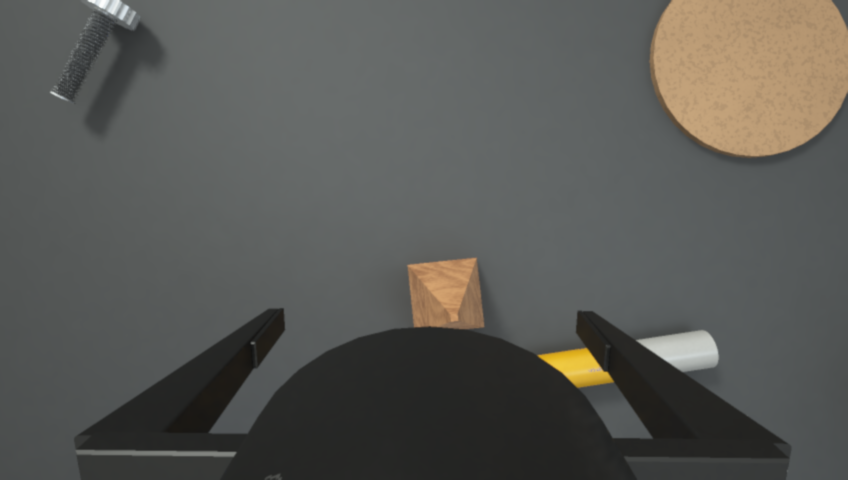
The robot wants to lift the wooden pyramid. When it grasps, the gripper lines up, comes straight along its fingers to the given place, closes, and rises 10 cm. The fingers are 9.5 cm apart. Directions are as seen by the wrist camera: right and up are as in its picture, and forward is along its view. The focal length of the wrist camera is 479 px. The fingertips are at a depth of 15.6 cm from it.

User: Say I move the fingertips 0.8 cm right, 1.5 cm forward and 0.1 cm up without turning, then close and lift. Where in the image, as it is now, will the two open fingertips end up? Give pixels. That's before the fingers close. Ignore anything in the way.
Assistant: (319, 308) and (585, 310)

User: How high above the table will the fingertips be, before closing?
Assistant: 5.0 cm

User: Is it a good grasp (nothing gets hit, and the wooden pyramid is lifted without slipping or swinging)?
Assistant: Yes

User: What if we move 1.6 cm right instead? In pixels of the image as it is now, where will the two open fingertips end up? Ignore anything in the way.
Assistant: (333, 318) and (625, 321)

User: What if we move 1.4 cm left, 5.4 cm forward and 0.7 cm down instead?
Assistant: (287, 313) and (504, 315)
